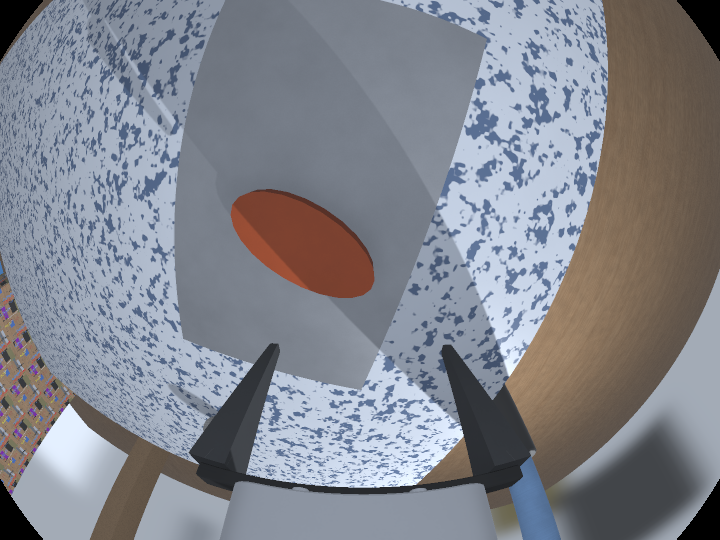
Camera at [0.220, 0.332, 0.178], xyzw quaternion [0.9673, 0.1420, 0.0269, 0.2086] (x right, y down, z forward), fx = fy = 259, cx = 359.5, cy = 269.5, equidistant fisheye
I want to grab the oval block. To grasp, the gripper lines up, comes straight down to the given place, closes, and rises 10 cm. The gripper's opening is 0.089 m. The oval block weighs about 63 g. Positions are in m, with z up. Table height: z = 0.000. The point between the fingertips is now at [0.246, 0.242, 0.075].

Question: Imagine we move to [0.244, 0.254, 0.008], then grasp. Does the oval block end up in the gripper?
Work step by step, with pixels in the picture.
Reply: Open fingertips: [303, 275] and [424, 276]
Their height above the table: 0.008 m
Way in: a finger hits the oval block at [302, 281].
Answer: No
